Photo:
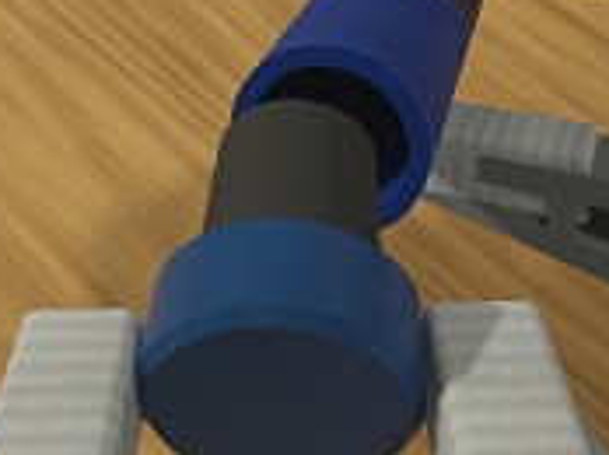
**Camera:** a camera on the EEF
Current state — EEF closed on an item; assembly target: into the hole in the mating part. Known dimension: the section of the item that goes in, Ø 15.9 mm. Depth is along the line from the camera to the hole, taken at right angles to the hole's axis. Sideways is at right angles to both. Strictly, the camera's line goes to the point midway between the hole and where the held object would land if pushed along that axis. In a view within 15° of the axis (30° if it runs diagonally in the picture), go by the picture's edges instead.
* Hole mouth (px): (327, 143)
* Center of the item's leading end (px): (296, 158)
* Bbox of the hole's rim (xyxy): [250, 65, 408, 218]
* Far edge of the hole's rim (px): (293, 205)
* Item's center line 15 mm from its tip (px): (287, 293)
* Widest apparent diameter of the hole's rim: 166 px
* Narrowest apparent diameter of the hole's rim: 144 px
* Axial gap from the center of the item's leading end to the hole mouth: 4 mm
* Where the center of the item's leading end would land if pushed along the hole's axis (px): (307, 140)
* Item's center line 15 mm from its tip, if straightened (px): (248, 242)
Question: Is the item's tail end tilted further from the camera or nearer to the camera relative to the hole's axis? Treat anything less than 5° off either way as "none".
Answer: Further
